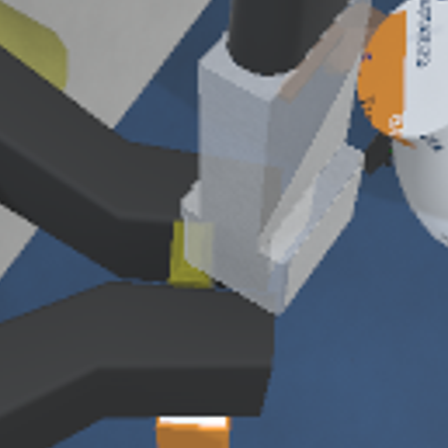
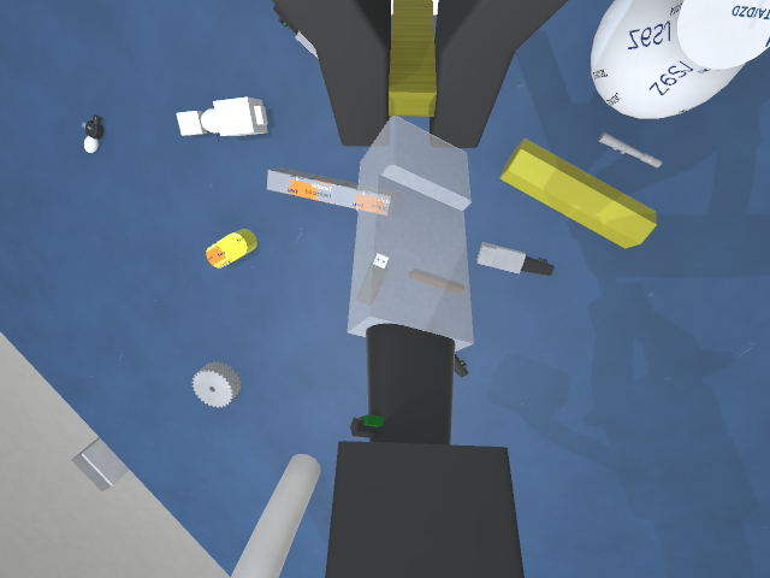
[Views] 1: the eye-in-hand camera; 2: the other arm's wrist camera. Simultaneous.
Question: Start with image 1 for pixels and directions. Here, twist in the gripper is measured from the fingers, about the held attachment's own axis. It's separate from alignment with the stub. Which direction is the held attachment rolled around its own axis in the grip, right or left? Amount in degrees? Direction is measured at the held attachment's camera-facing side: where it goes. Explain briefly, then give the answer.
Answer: Across its leading end, its midline runs from (222, 209) to (317, 264)
Square in the fingers, that would run from (212, 233) to (326, 240)
So it's rolled about 30° left
Answer: Left, 30°
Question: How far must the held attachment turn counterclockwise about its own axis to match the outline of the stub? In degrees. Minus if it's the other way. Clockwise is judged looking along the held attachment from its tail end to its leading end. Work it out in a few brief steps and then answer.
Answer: Across its leading end, its midline runs from (222, 209) to (317, 264)
Matched to the stub, that would run from (212, 233) to (326, 240)
So it's rolled about 30° clockwise
Answer: 30
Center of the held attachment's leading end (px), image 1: (269, 236)
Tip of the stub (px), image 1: (191, 245)
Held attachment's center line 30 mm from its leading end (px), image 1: (285, 71)
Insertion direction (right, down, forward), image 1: [-0.04, 0.44, 0.90]
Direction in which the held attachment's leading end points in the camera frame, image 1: [-0.04, 0.43, 0.90]
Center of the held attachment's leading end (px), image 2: (412, 158)
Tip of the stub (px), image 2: (411, 109)
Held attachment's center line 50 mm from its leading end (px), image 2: (410, 425)
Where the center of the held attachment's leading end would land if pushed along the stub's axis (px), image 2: (412, 150)
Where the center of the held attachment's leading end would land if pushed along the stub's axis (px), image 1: (268, 246)
